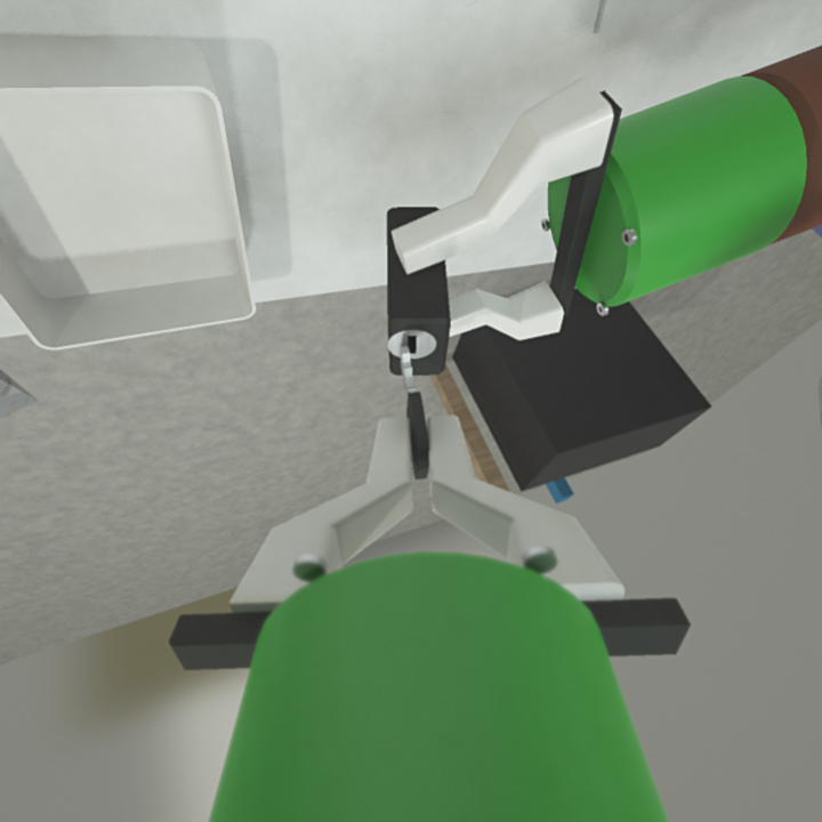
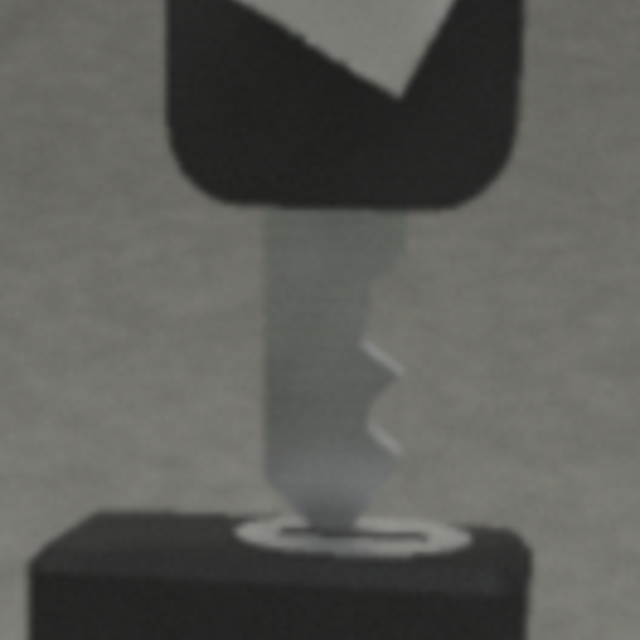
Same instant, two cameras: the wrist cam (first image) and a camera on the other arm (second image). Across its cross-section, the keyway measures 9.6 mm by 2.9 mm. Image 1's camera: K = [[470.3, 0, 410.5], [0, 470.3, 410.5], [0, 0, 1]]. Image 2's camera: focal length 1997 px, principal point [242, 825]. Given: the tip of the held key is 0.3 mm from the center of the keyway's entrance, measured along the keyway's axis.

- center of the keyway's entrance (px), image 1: [412, 345]
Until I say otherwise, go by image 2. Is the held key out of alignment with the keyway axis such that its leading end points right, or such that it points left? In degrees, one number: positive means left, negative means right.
-1
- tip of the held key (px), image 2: [333, 523]
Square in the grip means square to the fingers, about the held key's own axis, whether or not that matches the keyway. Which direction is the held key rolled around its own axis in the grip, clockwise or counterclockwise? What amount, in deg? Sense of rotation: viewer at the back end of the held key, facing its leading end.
clockwise, 4 degrees
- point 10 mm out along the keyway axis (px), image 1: [413, 372]
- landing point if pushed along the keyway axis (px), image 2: [333, 527]
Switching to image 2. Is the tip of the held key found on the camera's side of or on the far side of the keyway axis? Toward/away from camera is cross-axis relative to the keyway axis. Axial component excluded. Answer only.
far side
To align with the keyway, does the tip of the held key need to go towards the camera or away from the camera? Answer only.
towards
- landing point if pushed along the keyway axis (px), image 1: [403, 348]
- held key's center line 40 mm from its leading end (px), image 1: [422, 469]
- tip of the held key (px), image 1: [403, 348]
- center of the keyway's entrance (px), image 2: [353, 534]
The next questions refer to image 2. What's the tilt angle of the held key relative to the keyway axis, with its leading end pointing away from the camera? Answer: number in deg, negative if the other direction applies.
6
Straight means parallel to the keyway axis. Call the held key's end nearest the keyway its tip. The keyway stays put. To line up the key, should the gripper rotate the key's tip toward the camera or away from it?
Rotate the tip 6° toward the camera.
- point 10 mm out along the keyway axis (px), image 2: [359, 372]
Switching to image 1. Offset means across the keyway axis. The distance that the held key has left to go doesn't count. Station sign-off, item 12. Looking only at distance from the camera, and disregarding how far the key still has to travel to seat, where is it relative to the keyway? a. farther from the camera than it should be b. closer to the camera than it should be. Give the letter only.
a
